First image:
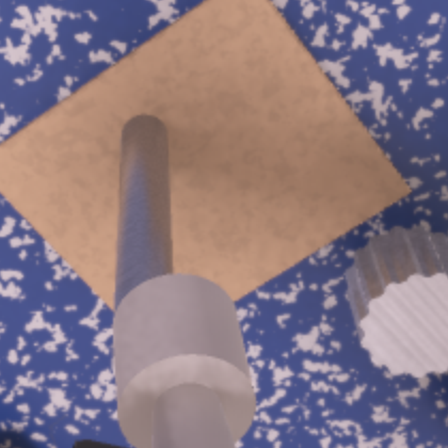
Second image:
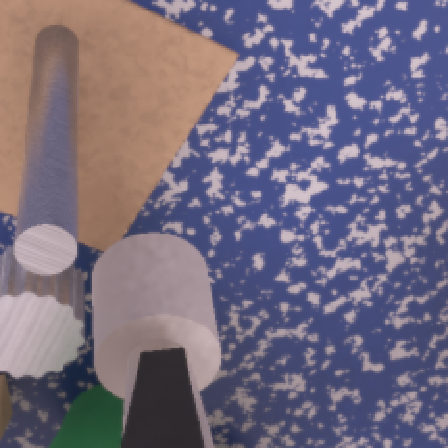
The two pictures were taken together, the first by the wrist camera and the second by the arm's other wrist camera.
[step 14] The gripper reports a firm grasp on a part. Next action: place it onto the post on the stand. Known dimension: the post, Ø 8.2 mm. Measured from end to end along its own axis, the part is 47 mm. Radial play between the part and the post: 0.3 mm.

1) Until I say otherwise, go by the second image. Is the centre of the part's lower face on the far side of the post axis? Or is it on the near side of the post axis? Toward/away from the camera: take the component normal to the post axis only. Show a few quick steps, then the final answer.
The second image: leading end at [149, 275], post at [45, 249]
The first image: leading end at [175, 323], post at [144, 364]
Let g be the gap along the axis, d the offset away from the second image's camera, and s the offset to the right in the second image
s ≈ 13.0 mm
In the second image it looks 2.7 mm out along the axis: 0.6 g + 0.8 d - 0.07 s = 2.7
In the first image it looks 3.4 mm across the axis (right is positive): 0.91 d + 0.42 s = 3.4
Solving: g = 9.0 mm, d = -2.3 mm
Answer: near side
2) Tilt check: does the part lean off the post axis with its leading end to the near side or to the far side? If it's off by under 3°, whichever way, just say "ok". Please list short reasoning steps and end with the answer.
If it were straight, the part would be seen about 38° from end-on
It's seen about 42° from end-on
Its tail end leans 42 - 38 = 4° to the far side, so its leading end points to the near side
Answer: near side
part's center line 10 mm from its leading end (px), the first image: [183, 383]
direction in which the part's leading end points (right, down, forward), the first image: [-0.10, -0.46, 0.88]
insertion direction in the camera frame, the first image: [-0.04, -0.45, 0.89]
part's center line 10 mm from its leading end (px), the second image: [155, 334]
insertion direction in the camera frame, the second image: [-0.07, -0.50, 0.86]
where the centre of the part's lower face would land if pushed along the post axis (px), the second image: [145, 233]
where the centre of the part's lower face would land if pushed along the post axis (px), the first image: [173, 279]
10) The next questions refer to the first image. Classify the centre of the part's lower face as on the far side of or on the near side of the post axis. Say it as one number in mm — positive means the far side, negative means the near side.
-12.6
